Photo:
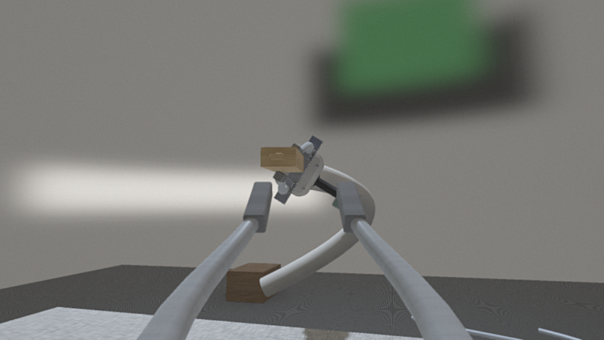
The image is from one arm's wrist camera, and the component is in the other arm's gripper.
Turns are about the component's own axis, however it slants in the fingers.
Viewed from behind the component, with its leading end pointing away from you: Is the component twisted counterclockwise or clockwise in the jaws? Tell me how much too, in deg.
Clockwise, 32 degrees
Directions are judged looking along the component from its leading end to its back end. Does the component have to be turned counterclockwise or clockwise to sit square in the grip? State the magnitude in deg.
Clockwise, 32 degrees
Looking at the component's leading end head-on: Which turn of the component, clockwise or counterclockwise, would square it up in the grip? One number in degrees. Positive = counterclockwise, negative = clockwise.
-32
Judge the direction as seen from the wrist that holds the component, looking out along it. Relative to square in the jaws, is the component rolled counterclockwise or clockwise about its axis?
Clockwise
